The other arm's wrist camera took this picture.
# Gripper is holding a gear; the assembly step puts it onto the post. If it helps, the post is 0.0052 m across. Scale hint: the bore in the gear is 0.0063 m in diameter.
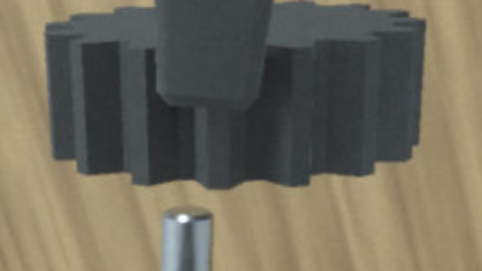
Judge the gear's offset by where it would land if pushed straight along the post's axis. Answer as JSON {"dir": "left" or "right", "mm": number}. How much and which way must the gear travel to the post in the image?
{"dir": "left", "mm": 4.2}
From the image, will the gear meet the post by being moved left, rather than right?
Yes
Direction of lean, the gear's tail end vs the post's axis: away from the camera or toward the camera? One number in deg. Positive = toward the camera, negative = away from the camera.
3
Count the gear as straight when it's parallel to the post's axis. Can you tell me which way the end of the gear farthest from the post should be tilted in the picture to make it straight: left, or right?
Right
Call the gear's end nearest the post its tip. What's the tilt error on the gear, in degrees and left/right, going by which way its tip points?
2° right
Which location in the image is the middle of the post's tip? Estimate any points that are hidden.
[188, 210]
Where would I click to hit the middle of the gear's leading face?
[232, 142]
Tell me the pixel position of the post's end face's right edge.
[209, 211]
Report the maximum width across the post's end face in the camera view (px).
44 px
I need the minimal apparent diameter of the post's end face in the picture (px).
10 px
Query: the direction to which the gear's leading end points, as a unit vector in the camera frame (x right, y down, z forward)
[0.03, 0.92, 0.39]
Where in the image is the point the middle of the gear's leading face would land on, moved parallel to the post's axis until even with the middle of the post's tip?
[230, 211]
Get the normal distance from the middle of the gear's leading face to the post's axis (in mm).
4.2 mm
